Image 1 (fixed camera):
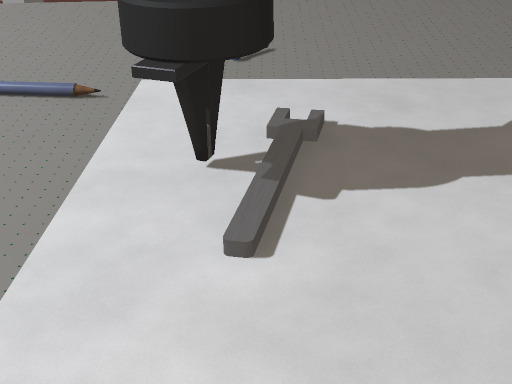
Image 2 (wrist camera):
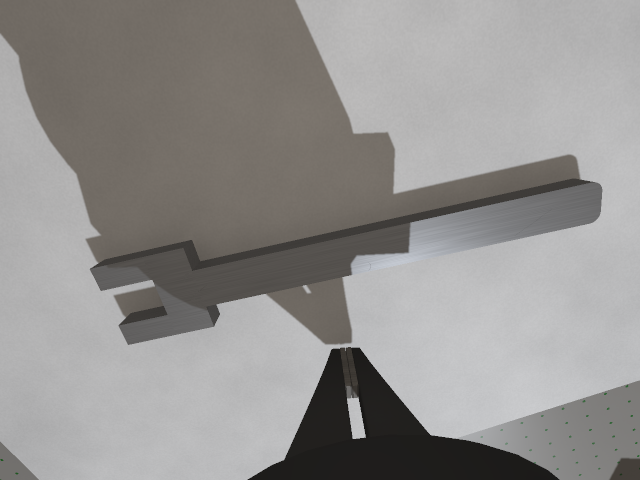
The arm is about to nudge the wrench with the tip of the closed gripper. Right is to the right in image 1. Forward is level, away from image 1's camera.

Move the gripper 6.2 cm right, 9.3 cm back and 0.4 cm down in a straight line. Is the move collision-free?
No
